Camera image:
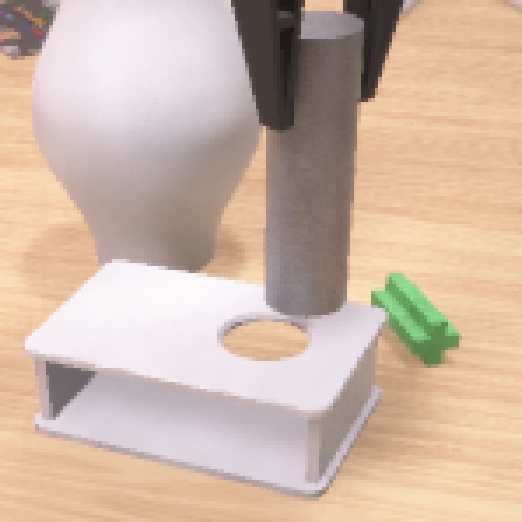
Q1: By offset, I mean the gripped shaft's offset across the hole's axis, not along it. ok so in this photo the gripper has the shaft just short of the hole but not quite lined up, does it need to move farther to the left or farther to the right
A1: farther to the left
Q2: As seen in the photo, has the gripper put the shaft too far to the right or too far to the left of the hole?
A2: It has put it too far to the right.
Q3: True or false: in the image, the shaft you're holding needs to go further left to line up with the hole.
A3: True
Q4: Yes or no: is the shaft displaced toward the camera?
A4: No
